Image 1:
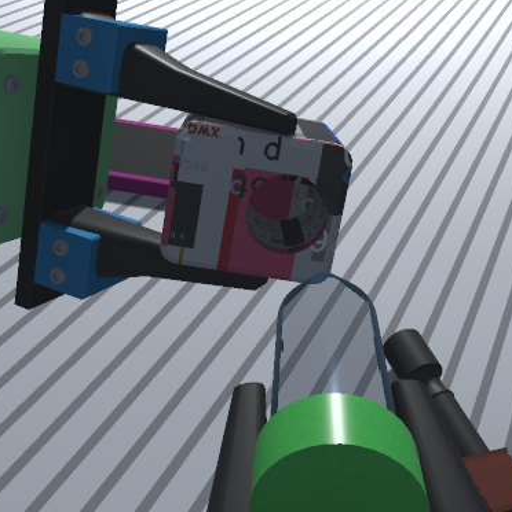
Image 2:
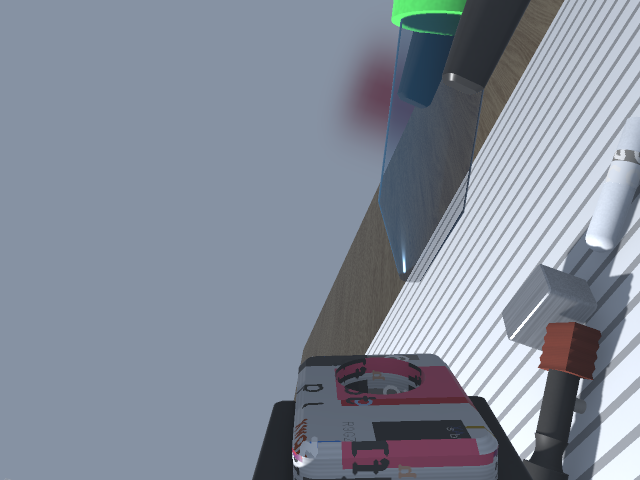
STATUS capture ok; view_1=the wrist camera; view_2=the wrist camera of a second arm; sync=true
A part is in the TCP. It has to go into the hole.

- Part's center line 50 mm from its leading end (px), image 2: [443, 46]
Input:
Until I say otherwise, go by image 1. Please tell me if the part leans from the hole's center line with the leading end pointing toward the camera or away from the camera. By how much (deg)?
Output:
Toward, 5 degrees
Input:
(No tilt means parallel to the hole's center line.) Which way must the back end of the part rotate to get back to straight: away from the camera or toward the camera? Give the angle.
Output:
Toward the camera, 5°
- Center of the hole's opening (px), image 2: [379, 374]
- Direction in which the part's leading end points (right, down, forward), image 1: [0.08, -0.33, 0.94]
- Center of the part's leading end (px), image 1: [324, 280]
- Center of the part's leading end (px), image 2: [410, 279]
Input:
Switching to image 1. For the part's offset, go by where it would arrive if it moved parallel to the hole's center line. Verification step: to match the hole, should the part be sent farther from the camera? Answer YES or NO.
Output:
NO
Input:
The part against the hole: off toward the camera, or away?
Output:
away
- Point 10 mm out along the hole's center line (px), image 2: [379, 329]
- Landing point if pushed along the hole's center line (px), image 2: [409, 358]
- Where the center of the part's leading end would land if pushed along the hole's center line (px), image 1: [315, 252]
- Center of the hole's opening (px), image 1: [286, 214]
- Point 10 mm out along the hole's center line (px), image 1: [289, 226]
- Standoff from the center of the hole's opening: 18.8 mm
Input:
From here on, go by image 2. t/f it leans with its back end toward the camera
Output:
true
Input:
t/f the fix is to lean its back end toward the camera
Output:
false
